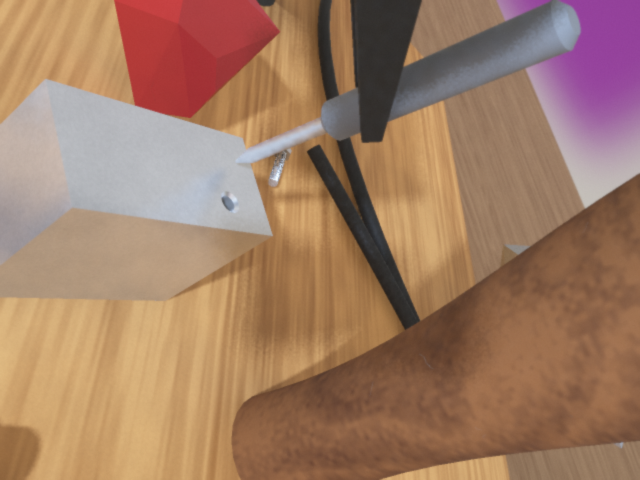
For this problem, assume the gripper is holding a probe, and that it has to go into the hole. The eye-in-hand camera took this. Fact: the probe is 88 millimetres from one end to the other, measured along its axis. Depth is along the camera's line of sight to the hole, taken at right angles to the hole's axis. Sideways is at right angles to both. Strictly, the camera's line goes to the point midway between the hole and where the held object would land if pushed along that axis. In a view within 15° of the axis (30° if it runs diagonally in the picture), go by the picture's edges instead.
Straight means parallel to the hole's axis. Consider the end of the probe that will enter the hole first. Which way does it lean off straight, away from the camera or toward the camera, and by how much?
Away from the camera, 12°
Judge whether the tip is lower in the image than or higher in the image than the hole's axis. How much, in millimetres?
Higher, 7.4 mm
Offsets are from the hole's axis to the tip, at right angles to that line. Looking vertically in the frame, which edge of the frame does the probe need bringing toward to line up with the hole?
The bottom edge
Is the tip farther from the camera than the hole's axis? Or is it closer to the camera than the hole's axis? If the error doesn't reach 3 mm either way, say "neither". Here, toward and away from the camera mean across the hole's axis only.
Farther
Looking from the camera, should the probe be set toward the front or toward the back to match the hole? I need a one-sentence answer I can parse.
It should be set toward the front.
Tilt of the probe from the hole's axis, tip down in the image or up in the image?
Up
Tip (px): [236, 161]
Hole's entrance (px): [230, 201]
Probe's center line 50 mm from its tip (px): [395, 94]
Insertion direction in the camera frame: [-0.74, 0.43, 0.52]
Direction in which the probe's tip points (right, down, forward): [-0.73, 0.20, 0.65]
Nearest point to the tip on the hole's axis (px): [236, 197]
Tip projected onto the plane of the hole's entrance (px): [230, 165]
